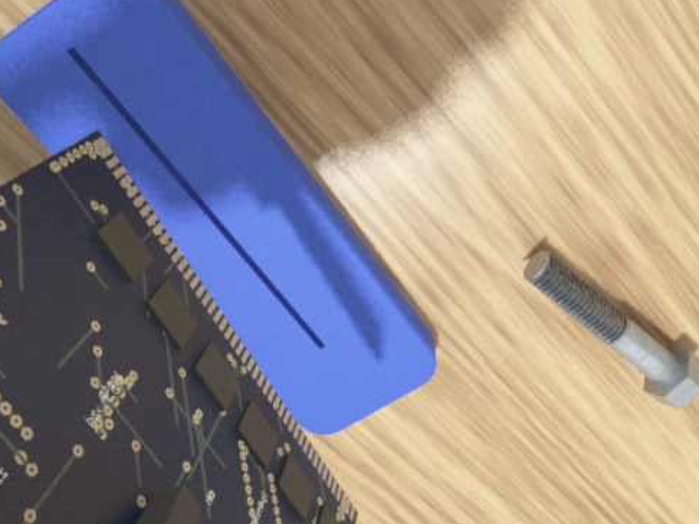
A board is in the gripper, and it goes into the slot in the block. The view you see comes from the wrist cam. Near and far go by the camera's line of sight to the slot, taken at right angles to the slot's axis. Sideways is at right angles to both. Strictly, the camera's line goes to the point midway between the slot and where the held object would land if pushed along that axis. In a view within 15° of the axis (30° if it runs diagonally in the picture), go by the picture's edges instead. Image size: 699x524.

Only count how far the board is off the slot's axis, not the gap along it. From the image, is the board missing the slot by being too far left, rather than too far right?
No
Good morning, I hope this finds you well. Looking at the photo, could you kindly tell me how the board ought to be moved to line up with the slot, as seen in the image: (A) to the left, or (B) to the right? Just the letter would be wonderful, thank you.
A
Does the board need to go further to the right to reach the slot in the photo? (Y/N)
N
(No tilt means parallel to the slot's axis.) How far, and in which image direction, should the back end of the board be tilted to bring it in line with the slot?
5° to the right
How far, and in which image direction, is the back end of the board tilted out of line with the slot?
5° to the left
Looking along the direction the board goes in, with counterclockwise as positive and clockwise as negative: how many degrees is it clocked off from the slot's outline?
-6°
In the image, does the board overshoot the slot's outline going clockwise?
Yes.
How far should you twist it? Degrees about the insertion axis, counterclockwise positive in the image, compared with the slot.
+6
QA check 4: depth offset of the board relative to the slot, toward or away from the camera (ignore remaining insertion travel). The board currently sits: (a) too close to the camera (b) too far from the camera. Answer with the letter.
b
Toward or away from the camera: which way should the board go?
Toward the camera
